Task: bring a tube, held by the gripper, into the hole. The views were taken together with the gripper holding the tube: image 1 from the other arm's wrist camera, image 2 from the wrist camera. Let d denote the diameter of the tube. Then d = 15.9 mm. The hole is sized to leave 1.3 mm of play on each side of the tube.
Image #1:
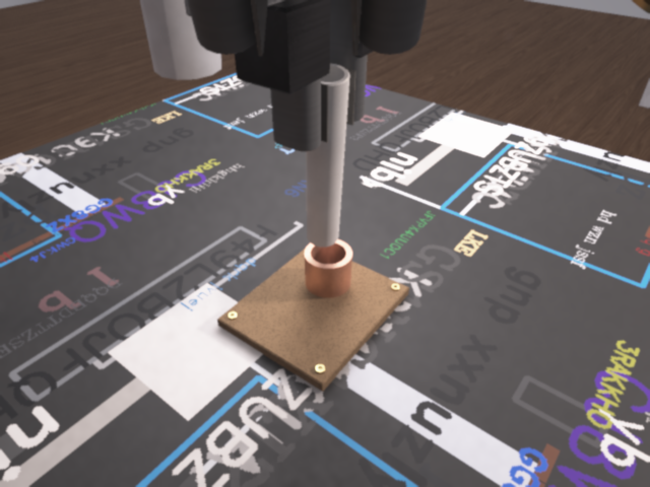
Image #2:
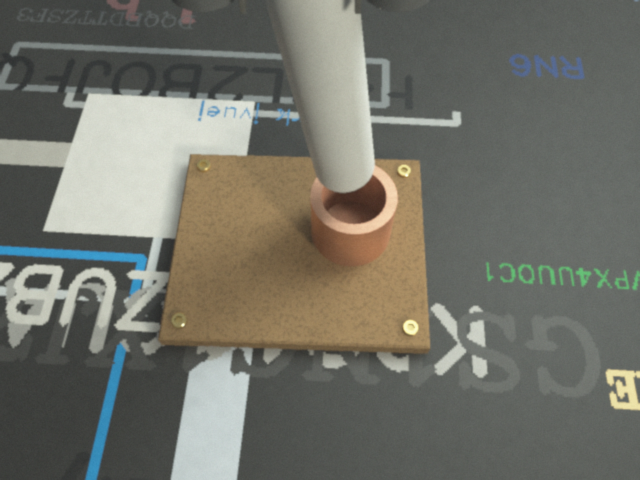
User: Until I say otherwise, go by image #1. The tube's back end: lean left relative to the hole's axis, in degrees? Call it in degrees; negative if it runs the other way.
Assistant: -1
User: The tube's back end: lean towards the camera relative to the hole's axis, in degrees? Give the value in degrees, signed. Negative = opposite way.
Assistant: 10
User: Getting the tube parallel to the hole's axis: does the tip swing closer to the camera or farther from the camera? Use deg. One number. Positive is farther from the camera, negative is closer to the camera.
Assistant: -10
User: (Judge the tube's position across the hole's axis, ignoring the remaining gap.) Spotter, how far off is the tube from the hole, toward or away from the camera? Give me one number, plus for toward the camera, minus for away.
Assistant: +1.7 mm
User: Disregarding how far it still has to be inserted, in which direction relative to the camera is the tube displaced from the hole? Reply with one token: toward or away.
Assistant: toward
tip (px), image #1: (322, 235)
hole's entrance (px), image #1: (328, 252)
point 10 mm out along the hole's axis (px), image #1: (328, 237)
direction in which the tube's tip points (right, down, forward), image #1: [-0.03, 0.67, 0.74]
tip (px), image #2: (344, 165)
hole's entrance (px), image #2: (353, 195)
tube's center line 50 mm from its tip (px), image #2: (319, 36)
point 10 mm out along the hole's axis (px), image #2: (355, 175)
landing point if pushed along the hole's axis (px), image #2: (342, 191)
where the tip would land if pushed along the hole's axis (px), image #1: (322, 254)
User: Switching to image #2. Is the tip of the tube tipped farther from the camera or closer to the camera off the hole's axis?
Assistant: farther
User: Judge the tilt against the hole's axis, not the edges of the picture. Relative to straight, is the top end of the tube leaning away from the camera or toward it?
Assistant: It leans 7 degrees toward the camera.
